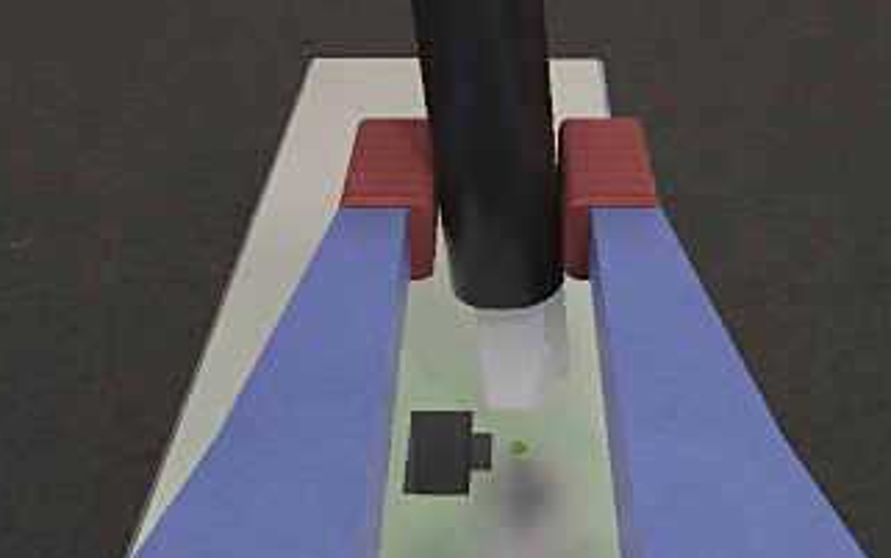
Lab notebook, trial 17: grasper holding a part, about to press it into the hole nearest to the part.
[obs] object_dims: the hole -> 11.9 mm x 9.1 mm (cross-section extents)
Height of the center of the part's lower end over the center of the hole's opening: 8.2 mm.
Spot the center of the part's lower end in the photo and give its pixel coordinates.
(519, 367)
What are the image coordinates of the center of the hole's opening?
(439, 451)
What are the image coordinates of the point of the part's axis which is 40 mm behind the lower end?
(484, 46)
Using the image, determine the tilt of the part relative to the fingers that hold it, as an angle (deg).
84.6°
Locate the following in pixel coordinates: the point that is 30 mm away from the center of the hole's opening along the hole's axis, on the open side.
(433, 210)
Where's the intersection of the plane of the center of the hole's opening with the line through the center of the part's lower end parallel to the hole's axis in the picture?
(518, 427)
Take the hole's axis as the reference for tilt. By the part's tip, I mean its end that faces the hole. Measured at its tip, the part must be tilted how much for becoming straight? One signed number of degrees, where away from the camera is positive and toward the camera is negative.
-5.3°
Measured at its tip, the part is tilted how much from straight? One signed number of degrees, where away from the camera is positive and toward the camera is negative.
+5.3°
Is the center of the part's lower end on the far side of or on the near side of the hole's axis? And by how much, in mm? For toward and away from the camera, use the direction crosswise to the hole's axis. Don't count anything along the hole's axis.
far side, 3 mm
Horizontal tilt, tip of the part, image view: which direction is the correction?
Left
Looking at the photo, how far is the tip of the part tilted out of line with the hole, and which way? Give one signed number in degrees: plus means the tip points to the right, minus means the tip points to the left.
5.1°
